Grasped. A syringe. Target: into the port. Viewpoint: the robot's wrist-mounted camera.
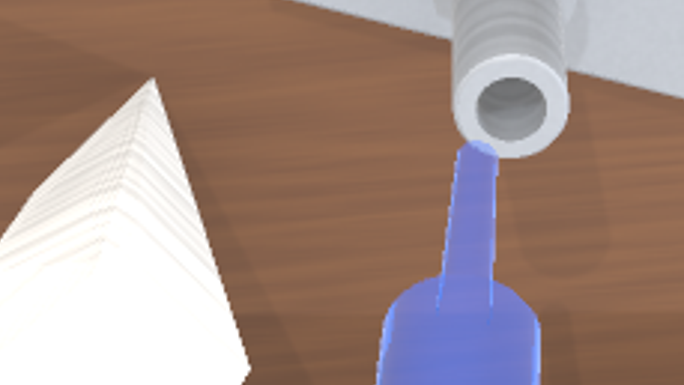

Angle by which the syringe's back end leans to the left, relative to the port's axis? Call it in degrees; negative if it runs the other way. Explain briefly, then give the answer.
Tip at (477, 158)
20 mm back along its center line: (465, 300)
If it were straight, that would be at (480, 295)
The difference has a component of 15.6 px to the left
At about 12.54 px/mm, that's 15.6 / 12.54 = 1.2 mm
Its back end leans asin(1.2 / 20) = 3° that way, so its tip points to the right
=> 3

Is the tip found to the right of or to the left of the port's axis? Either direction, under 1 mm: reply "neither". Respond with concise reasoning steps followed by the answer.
Tip at (477, 158), port at (511, 109)
Gap along the axis ≈ 10.7 mm
Pushed straight in, it lands at (475, 94)
Its miss has a component of 35.1 px to the left
Scale that way ≈ 10.88 px/mm
Offset = 35.1 / 10.88 = 3.2 mm
=> left

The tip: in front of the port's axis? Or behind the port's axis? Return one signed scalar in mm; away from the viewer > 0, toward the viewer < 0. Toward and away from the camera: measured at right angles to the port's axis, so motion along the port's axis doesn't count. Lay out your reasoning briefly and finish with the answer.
Tip at (477, 158), port at (511, 109)
Gap along the axis ≈ 10.7 mm
Pushed straight in, it lands at (475, 94)
Its miss has a component of 17.2 px toward the viewer
Scale that way ≈ 9.79 px/mm
Offset = 17.2 / 9.79 = 1.8 mm
=> -1.8

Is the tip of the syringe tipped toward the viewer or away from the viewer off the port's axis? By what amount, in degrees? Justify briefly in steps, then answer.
If it were straight, the syringe would be seen about 32° from end-on
It's seen about 34° from end-on
Its back end leans 34 - 32 = 2° away from the viewer, so its tip points toward the viewer
=> toward, 2°
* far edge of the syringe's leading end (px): (477, 175)
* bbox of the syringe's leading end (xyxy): [457, 140, 497, 175]
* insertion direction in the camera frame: [0.00, -0.73, 0.68]
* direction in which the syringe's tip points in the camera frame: [0.06, -0.75, 0.66]
